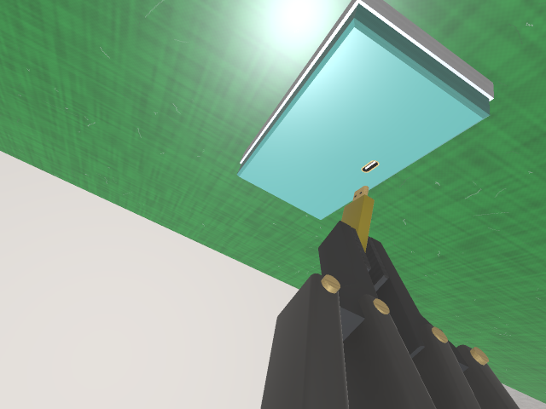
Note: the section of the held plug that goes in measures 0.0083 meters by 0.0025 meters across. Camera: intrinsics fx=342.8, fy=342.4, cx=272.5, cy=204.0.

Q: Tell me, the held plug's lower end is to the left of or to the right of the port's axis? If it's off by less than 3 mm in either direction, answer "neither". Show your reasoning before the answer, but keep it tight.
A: Tip at (361, 189), port at (369, 166)
Gap along the axis ≈ 11.3 mm
Pushed straight in, it lands at (365, 169)
Its miss has a component of 3.7 px left
Scale that way ≈ 2.33 px/mm
Offset = 3.7 / 2.33 = 1.6 mm
=> neither
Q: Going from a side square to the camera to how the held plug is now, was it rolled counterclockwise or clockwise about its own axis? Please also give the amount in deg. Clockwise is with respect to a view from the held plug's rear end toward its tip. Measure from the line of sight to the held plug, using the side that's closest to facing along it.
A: 32° clockwise
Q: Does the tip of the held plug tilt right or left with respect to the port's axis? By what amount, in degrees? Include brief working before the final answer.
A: Tip at (361, 189)
10 mm back along its center line: (357, 208)
If it were straight, that would be at (357, 208)
The difference has a component of 0.0 px left
At about 2.48 px/mm, that's 0.0 / 2.48 = 0.0 mm
Its rear end leans asin(0.0 / 10) = 0° that way
=> 0°
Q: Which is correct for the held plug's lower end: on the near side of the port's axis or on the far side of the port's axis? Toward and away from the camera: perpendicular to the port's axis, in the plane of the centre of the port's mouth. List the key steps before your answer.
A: Tip at (361, 189), port at (369, 166)
Gap along the axis ≈ 11.3 mm
Pushed straight in, it lands at (365, 169)
Its miss has a component of 3.9 px to the far side
Scale that way ≈ 1.47 px/mm
Offset = 3.9 / 1.47 = 2.7 mm
=> Far side
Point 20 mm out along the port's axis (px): (362, 203)
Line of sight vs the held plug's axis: 53°
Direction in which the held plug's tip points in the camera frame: [0.29, -0.81, 0.51]
